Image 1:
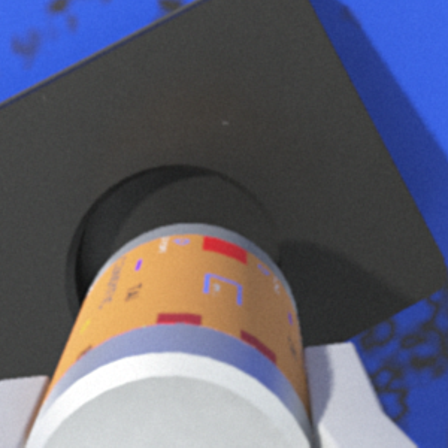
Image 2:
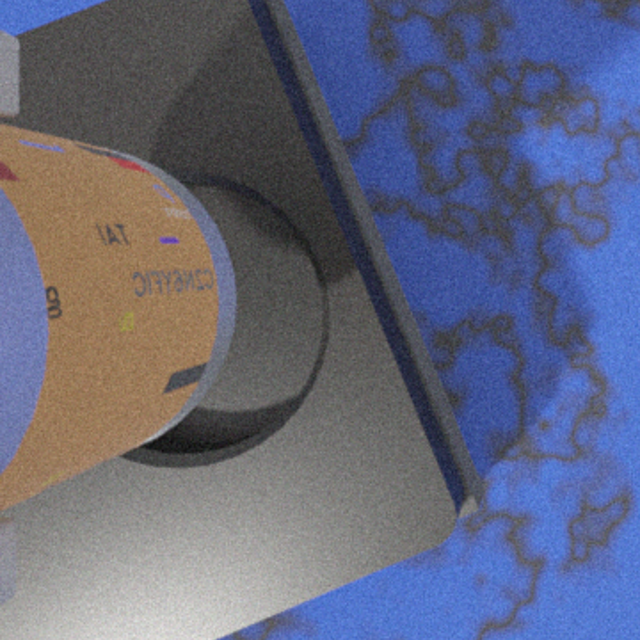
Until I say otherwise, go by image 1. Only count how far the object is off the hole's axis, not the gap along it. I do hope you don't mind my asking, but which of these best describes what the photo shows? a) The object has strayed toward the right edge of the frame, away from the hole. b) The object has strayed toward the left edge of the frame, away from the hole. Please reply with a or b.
a

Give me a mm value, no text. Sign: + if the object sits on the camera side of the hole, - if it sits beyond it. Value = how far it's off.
1.9

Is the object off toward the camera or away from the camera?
toward the camera

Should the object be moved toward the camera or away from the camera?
away from the camera
